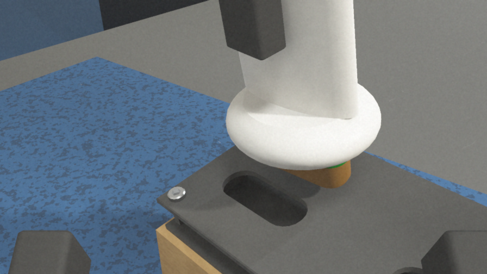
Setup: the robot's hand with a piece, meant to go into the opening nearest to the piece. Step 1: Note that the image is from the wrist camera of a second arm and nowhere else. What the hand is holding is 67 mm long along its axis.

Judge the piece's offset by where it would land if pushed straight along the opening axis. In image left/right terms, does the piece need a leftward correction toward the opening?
Yes
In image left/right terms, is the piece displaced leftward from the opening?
No
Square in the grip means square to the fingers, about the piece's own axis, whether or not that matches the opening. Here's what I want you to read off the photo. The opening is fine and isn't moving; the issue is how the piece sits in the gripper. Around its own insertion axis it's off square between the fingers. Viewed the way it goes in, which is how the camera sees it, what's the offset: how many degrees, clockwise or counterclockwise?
7.0 degrees counterclockwise
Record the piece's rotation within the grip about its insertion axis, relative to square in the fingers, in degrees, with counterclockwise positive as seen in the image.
+7.0°
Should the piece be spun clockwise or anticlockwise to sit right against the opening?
clockwise
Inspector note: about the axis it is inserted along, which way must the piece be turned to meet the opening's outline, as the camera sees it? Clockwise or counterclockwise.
clockwise
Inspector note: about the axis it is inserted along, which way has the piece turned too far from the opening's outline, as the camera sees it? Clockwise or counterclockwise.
counterclockwise
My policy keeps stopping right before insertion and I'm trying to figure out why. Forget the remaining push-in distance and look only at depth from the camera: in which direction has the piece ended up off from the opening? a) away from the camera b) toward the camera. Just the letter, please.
a
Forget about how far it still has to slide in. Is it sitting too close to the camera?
No
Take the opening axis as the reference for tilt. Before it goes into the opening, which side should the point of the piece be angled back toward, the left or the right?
It should be angled back toward the left.
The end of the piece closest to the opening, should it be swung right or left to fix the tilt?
It should be swung left.
